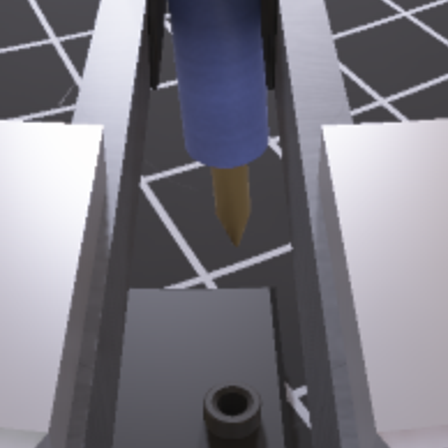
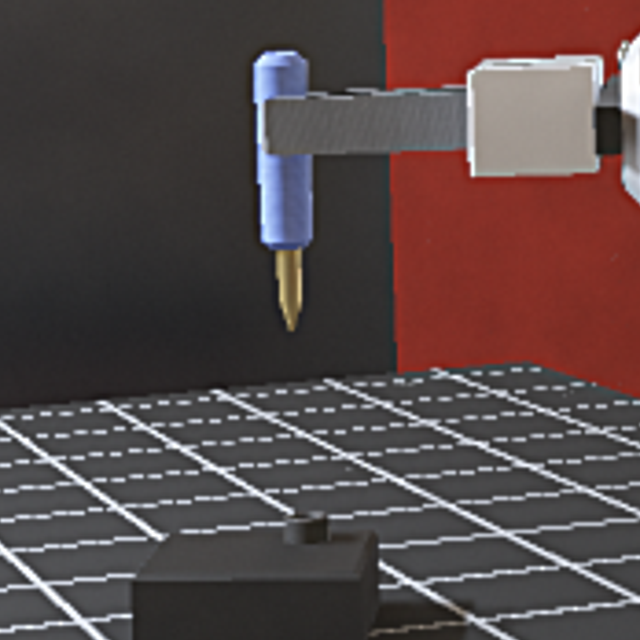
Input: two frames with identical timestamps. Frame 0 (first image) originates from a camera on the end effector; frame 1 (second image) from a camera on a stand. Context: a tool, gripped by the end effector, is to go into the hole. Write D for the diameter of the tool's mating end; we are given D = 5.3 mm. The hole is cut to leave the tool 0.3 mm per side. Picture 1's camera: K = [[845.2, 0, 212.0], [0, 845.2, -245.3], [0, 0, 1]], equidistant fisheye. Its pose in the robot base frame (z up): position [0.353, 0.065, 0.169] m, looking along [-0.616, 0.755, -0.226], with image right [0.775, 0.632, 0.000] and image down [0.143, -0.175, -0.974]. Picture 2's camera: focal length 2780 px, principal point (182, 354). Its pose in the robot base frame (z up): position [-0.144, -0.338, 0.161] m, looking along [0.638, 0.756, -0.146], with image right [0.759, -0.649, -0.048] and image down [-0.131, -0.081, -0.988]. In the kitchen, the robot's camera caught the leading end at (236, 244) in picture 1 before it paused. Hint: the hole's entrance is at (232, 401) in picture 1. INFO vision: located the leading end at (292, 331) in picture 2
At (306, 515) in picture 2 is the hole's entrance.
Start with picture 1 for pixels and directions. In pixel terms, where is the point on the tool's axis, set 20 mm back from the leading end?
(228, 152)
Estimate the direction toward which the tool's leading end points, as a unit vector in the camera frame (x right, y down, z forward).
[0.08, 0.97, 0.24]
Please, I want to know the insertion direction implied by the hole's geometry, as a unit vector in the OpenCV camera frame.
[0.00, 0.97, 0.23]
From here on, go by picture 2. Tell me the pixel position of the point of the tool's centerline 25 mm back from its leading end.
(287, 227)
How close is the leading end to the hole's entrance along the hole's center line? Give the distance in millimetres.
44 mm
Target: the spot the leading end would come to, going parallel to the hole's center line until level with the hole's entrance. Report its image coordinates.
(300, 515)
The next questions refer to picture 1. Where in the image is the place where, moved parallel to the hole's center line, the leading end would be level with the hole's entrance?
(232, 394)
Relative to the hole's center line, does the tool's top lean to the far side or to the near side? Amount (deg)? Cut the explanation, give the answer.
1 degree to the near side
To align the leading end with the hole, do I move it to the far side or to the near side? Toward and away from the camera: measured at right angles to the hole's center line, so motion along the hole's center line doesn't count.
near side
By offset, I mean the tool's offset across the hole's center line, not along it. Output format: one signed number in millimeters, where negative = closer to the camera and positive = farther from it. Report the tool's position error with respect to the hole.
2
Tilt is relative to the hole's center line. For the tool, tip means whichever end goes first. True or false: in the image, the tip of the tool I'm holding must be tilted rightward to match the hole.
False
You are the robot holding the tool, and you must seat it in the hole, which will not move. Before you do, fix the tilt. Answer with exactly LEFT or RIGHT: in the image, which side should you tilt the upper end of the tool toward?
RIGHT
